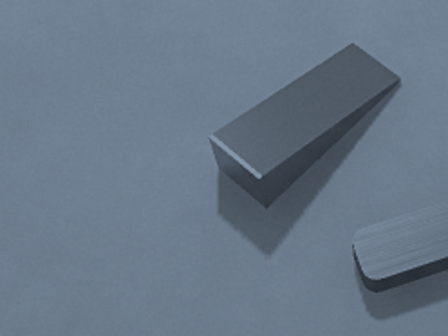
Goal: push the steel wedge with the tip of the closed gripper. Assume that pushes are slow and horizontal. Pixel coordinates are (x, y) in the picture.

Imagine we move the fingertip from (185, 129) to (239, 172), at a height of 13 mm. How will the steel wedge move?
It slides, and turns counterclockwise by about 20° (seen from above).
